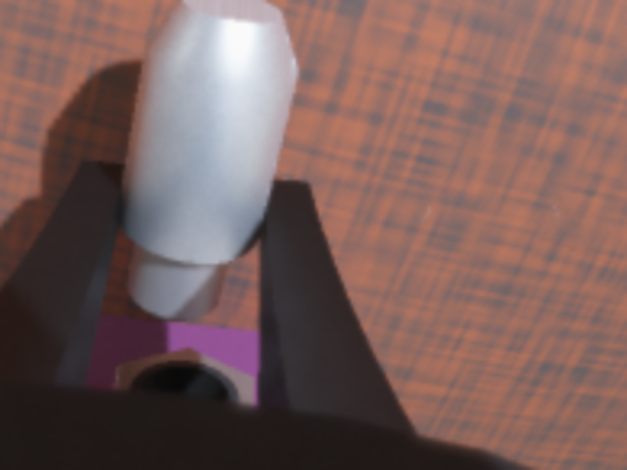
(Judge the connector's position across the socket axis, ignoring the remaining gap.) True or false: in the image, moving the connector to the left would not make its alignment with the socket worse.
False

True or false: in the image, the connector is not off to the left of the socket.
False

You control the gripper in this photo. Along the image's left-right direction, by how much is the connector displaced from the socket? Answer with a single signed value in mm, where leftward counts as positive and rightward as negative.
+4 mm

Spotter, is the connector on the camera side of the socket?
No

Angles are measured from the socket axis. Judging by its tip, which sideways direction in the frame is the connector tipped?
Left

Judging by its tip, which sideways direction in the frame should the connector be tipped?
Right

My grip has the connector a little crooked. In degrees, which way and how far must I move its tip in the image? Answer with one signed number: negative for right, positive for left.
-5°
